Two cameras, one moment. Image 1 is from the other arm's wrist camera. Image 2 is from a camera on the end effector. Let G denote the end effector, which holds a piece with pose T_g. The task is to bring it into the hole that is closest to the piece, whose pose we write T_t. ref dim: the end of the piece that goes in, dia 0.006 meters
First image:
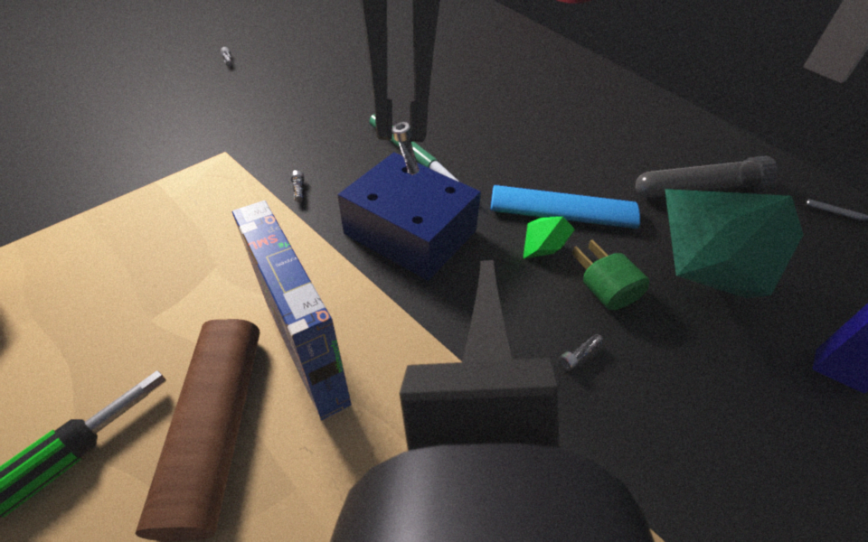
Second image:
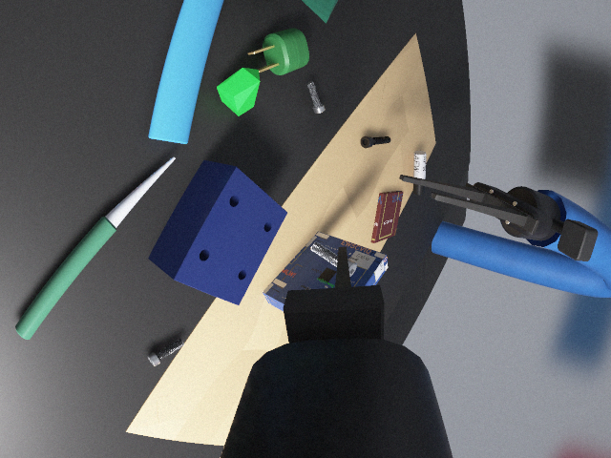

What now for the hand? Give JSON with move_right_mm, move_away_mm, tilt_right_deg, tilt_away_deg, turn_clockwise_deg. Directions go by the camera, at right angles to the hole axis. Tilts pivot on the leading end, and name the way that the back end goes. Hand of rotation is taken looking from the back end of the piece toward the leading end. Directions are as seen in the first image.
{"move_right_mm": 1.9, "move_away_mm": 1.7, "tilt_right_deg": 13, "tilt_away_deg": 1, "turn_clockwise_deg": 0}

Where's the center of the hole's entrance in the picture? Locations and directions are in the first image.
(417, 219)

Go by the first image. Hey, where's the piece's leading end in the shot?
(413, 171)

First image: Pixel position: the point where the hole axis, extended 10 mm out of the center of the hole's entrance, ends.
(417, 206)

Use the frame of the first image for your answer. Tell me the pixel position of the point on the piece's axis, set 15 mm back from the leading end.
(406, 147)

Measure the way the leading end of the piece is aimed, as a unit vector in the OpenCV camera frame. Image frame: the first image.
[0.20, 0.64, 0.74]

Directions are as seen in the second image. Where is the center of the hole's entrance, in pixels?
(267, 226)

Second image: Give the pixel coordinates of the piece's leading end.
(314, 245)

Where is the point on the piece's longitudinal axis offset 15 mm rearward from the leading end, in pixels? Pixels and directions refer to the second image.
(334, 259)

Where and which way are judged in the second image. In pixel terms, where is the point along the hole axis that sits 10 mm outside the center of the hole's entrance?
(279, 231)

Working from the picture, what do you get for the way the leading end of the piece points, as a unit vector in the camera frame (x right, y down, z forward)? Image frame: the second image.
[-0.73, -0.47, 0.50]

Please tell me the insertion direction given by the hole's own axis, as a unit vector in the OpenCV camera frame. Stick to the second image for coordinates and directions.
[-0.76, -0.26, 0.59]

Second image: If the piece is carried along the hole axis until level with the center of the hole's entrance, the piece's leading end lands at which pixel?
(269, 229)

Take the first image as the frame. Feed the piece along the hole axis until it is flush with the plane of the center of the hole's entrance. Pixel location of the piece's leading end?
(414, 221)

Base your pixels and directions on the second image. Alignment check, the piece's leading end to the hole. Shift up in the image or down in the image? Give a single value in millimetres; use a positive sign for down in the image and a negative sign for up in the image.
-1
